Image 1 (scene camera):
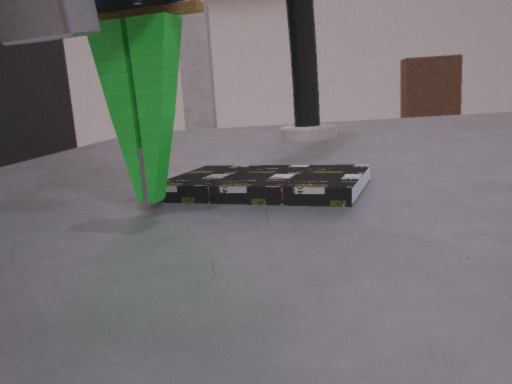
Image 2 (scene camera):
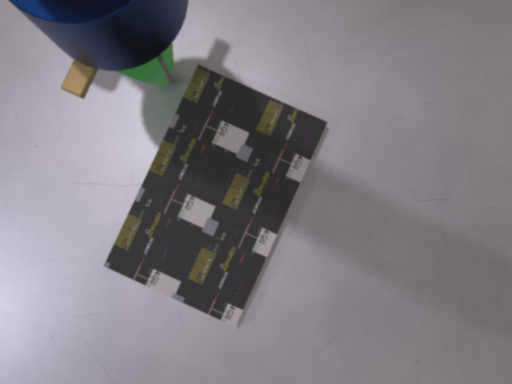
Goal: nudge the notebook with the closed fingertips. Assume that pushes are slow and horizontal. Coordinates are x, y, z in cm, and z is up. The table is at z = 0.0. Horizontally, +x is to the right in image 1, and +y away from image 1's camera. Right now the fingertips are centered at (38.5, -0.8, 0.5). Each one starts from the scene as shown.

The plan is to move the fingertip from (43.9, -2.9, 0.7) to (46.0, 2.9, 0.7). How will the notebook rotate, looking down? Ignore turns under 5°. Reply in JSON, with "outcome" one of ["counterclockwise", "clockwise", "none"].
{"outcome": "none"}

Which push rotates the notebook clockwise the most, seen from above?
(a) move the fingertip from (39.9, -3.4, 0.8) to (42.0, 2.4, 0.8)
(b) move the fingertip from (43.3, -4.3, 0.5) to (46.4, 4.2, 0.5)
(a)

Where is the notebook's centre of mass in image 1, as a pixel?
(265, 182)

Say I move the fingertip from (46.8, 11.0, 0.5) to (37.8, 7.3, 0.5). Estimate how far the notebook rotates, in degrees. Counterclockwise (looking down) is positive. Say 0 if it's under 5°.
23

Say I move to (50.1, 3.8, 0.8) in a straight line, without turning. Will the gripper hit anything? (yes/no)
yes

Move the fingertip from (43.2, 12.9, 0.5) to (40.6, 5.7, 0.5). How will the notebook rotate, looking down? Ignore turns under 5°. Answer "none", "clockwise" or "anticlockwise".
anticlockwise

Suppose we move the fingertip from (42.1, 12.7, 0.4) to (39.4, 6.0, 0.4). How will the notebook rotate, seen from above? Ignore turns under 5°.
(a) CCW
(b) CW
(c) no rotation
a

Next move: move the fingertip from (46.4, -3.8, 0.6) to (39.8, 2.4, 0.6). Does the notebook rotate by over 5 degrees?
Yes

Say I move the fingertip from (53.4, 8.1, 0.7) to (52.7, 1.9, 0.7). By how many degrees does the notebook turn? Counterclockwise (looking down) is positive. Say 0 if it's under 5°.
-25

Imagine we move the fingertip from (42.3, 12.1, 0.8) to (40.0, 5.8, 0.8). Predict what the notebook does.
It slides, and turns counterclockwise by about 25° (seen from above).

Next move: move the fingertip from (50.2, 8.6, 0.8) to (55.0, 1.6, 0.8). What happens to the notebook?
It slides, and turns clockwise by about 20° (seen from above).

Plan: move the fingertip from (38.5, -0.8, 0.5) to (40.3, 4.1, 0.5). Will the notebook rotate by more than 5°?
Yes

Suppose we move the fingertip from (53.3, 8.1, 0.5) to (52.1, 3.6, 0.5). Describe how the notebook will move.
It slides, and turns clockwise by about 15° (seen from above).
